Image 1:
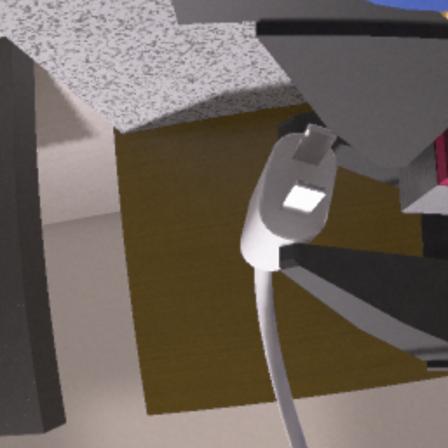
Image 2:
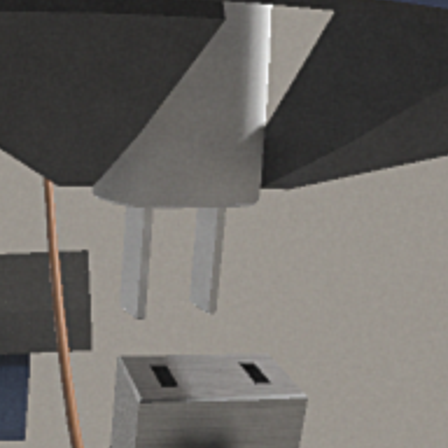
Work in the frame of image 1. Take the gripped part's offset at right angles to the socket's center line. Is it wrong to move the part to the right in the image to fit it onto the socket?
No
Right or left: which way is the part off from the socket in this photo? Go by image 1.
It's off to the left.
